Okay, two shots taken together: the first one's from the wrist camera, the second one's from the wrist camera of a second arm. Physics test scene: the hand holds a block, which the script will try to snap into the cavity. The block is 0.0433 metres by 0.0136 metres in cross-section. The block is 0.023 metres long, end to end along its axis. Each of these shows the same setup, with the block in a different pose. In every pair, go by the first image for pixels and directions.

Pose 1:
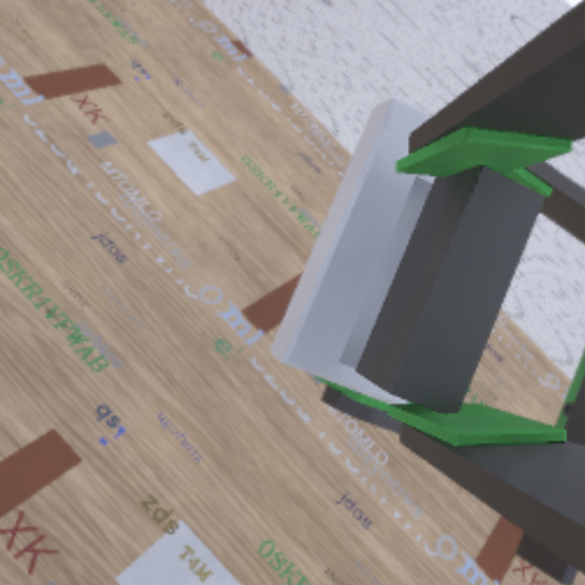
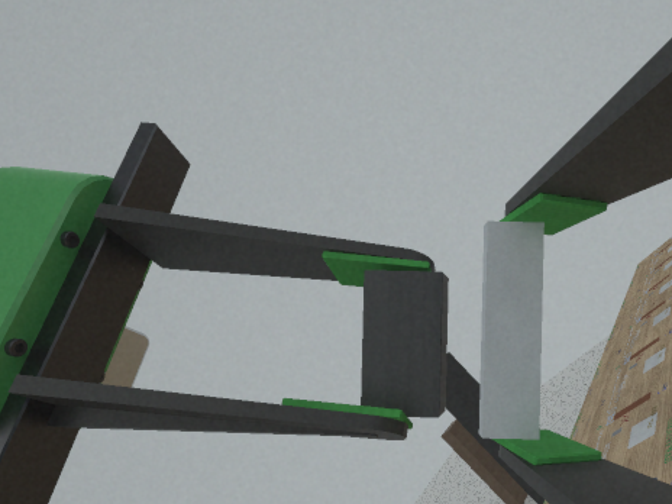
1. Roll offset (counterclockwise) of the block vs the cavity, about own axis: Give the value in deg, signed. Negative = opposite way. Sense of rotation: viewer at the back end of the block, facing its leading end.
0
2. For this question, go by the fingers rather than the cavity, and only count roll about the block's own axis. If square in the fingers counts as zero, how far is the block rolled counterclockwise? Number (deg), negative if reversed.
-20
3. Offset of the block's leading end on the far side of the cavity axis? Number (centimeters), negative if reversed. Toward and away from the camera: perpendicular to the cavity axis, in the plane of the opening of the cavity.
-0.01
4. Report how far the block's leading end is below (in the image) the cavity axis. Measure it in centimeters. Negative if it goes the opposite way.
0.01
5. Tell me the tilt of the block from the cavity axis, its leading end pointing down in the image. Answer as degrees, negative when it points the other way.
0
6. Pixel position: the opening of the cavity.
[406, 280]
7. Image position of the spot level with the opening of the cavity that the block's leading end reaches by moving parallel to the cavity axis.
[406, 281]
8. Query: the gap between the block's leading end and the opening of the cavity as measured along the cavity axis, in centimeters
1.20 cm

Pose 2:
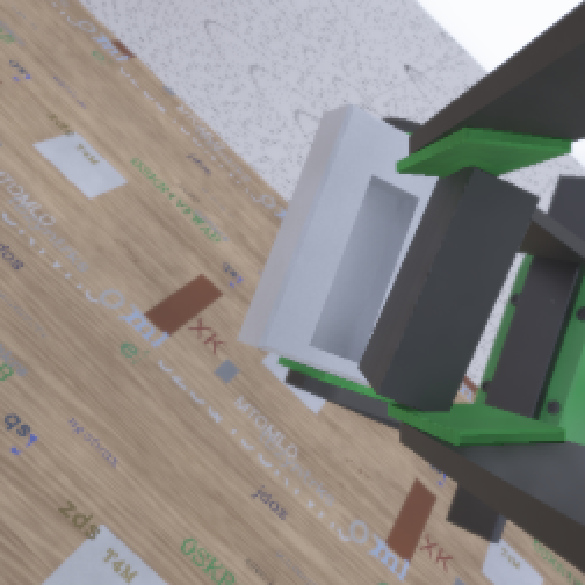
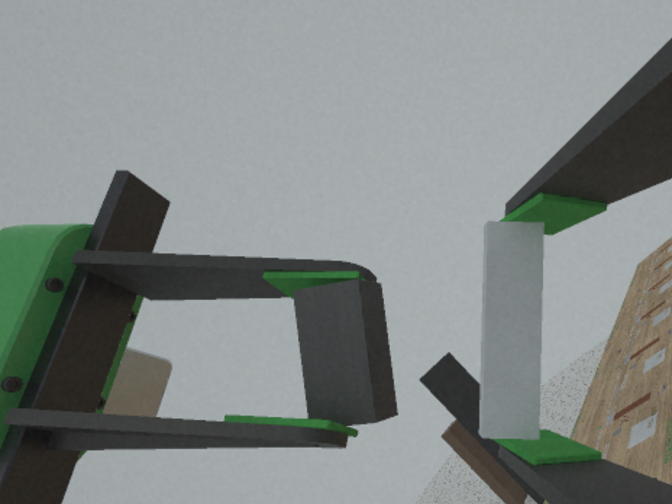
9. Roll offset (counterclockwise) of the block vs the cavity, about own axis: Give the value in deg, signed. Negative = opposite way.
0
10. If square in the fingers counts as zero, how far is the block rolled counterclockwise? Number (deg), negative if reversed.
-20
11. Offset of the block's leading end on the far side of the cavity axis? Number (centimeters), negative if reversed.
-0.12
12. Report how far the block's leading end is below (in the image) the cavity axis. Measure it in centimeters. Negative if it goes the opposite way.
0.20
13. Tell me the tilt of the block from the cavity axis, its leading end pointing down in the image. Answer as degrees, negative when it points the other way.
-4
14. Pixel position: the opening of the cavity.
[366, 269]
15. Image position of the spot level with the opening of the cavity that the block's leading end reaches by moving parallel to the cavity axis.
[361, 277]
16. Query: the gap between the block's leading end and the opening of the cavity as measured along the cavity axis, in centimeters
3.23 cm

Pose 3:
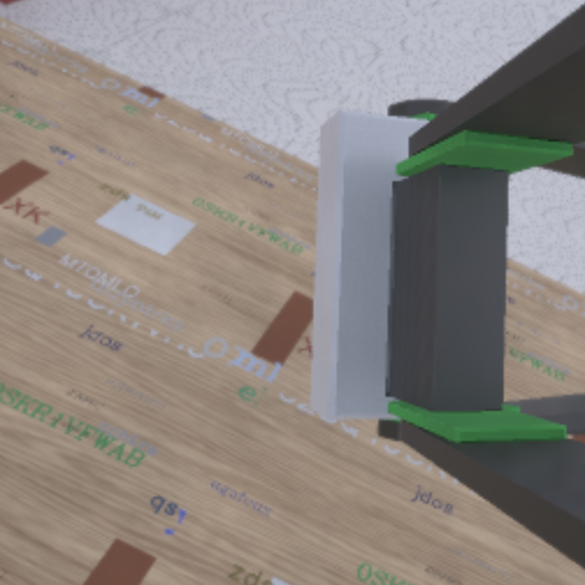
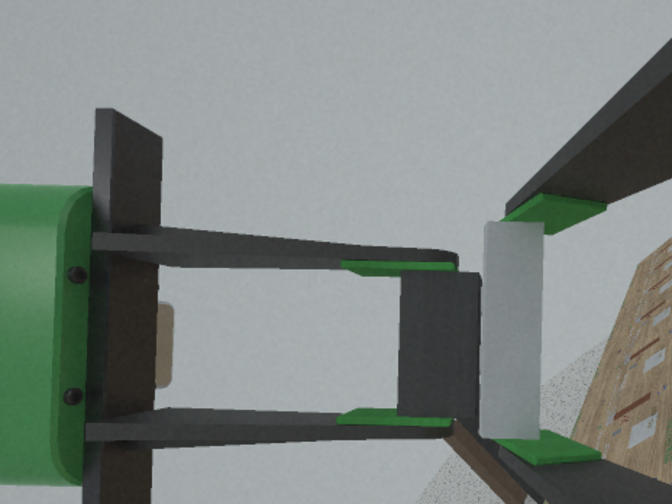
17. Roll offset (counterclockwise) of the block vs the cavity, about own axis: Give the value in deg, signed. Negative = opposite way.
0
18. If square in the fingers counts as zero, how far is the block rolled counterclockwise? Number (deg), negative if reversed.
0
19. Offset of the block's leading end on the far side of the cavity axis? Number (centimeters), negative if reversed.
0.00
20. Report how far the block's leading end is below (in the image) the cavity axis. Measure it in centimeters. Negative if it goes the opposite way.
0.00
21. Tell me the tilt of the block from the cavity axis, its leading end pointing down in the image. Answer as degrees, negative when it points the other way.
0
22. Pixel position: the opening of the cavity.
[421, 289]
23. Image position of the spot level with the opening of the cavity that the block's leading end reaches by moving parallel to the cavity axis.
[421, 289]
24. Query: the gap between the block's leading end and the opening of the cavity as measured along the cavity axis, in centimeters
0.12 cm

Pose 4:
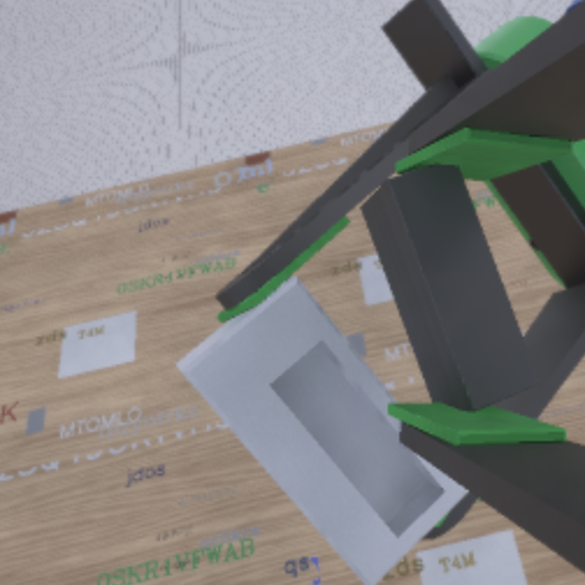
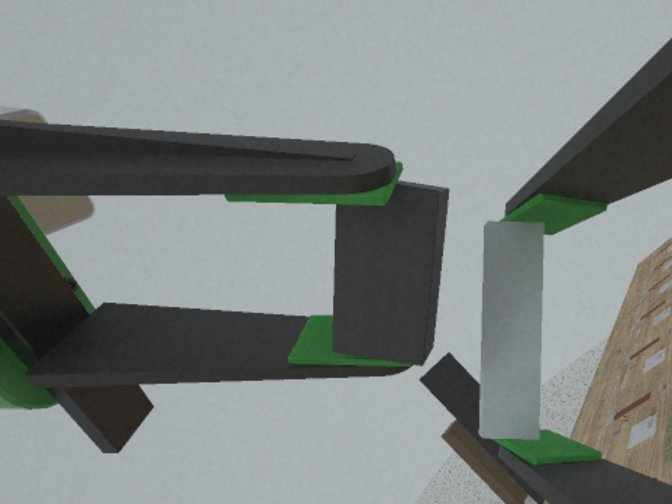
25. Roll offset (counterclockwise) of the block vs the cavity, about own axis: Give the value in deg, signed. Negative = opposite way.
-20
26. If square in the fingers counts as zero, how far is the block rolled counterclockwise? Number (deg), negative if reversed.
21
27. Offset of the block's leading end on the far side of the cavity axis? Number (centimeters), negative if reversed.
0.19
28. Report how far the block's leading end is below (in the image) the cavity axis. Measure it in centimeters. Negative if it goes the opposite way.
-3.25
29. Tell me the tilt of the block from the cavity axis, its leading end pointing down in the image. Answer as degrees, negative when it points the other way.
4
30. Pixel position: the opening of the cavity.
[360, 440]
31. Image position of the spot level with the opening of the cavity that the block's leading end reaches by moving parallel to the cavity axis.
[408, 296]
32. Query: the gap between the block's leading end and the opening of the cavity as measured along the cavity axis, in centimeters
1.07 cm

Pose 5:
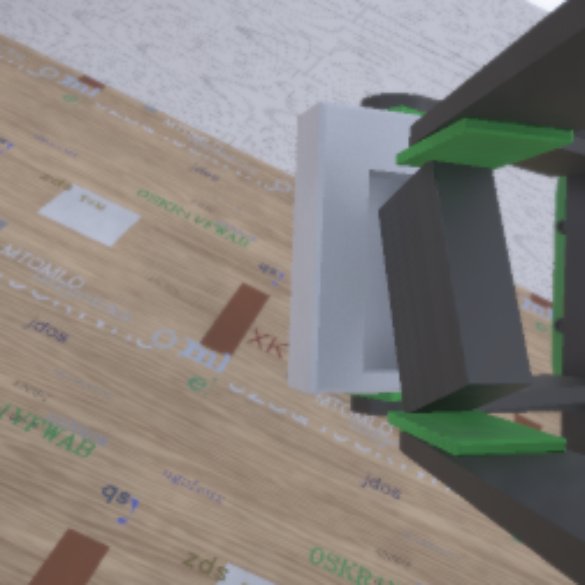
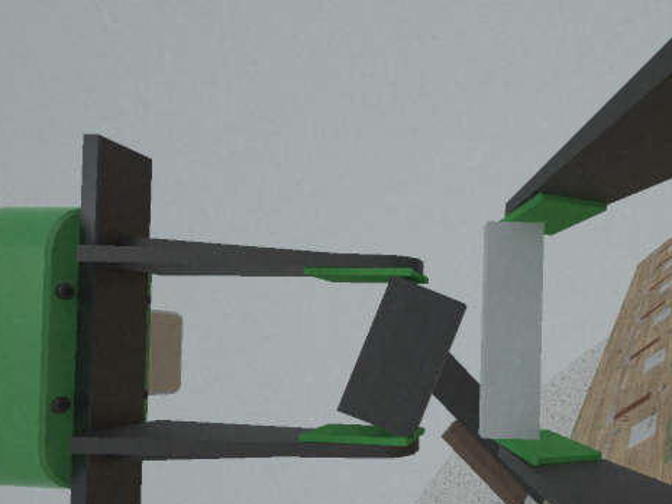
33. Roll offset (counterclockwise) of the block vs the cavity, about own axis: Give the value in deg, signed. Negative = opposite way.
0
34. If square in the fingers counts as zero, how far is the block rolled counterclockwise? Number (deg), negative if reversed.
-1
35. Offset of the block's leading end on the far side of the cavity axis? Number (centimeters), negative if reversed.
-0.08
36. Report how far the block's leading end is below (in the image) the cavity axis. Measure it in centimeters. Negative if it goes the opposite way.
0.80
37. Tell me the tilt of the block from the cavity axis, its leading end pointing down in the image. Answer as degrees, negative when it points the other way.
20
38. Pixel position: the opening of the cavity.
[396, 272]
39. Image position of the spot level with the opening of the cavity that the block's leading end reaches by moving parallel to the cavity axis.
[393, 308]
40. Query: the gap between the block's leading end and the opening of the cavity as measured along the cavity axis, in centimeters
1.30 cm

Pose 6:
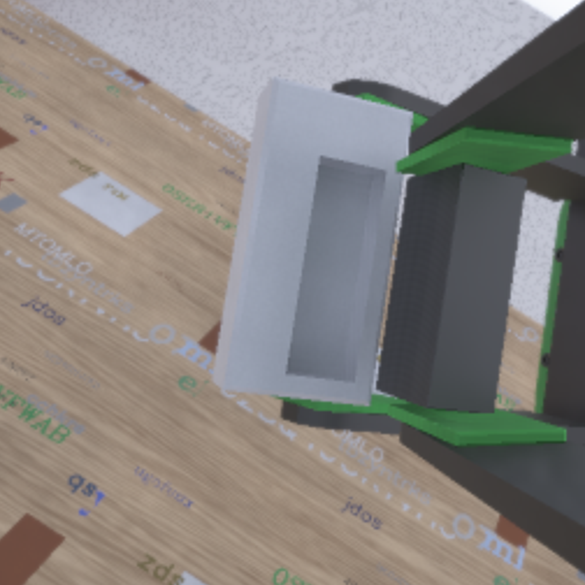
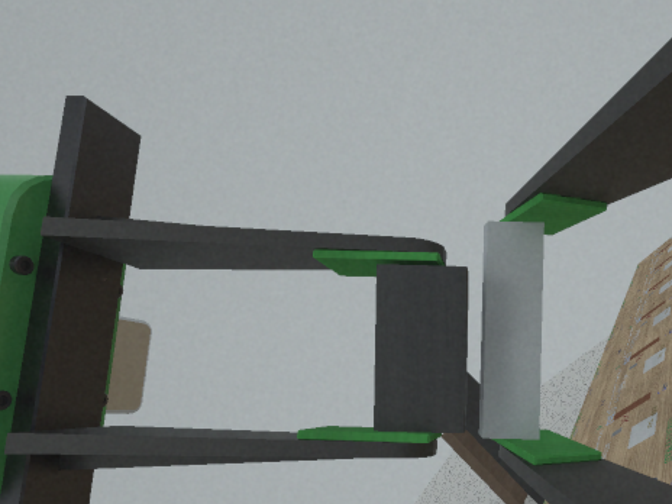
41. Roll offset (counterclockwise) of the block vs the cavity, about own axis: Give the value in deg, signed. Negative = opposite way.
0
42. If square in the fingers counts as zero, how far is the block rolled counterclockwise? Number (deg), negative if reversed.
-7
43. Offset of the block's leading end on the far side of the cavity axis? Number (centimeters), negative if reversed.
1.66
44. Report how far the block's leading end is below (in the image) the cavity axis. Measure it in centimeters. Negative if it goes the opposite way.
0.45
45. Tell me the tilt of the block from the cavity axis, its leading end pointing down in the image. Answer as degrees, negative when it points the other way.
-1
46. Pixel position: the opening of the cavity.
[337, 269]
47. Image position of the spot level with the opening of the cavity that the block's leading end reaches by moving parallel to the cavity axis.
[414, 288]
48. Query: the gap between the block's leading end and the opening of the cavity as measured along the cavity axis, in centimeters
0.34 cm
